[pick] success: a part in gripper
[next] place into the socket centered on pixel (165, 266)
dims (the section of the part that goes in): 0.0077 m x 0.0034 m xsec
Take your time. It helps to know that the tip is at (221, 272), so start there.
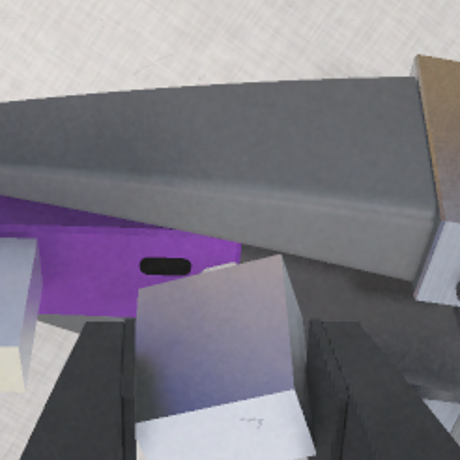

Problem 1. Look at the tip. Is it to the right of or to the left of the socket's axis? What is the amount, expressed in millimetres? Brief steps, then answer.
Tip at (221, 272), socket at (165, 266)
Gap along the axis ≈ 22.3 mm
Pushed straight in, it lands at (220, 164)
Its miss has a component of 52.3 px to the right
Scale that way ≈ 6.4 px/mm
Offset = 52.3 / 6.4 = 8.2 mm
Answer: right, 8.2 mm

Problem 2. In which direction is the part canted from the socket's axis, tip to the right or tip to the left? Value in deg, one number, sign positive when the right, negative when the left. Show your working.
Tip at (221, 272)
20 mm back along its center line: (223, 379)
If it were straight, that would be at (221, 393)
The difference has a component of 1.3 px to the right
At about 8.49 px/mm, that's 1.3 / 8.49 = 0.2 mm
Its tail end leans asin(0.2 / 20) = 1° that way, so its tip points to the left
Answer: -1

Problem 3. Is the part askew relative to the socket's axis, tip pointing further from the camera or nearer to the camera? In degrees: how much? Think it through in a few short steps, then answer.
If it were straight, the part would be seen about 46° from end-on
It's seen about 39° from end-on
Its tail end leans 46 - 39 = 7° nearer to the camera, so its tip points further from the camera
Answer: further, 7°

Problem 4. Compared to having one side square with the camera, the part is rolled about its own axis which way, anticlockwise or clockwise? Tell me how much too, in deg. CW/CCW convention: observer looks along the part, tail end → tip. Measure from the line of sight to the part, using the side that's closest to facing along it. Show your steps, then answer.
Across its tip, its midline runs from (202, 276) to (239, 267)
Square to the camera, that would run from (201, 272) to (240, 271)
So it's rolled about 16° anticlockwise
Answer: anticlockwise, 16°

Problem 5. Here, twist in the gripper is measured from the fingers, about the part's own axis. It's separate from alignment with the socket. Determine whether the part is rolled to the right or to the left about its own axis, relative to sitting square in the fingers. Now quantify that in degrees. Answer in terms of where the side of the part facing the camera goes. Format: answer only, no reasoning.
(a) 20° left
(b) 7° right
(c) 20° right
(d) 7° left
a

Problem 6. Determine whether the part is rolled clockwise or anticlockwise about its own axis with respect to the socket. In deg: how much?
anticlockwise, 21°

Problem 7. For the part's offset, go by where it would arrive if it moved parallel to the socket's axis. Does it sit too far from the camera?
No.

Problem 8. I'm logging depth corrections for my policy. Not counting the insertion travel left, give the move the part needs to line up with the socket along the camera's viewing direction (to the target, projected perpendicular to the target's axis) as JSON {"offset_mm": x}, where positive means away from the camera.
{"offset_mm": 22.0}

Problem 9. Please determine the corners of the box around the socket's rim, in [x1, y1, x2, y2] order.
[139, 256, 191, 276]

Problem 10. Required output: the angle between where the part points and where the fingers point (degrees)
17°

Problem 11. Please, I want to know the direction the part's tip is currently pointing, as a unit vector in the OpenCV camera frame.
[0.04, -0.71, 0.70]
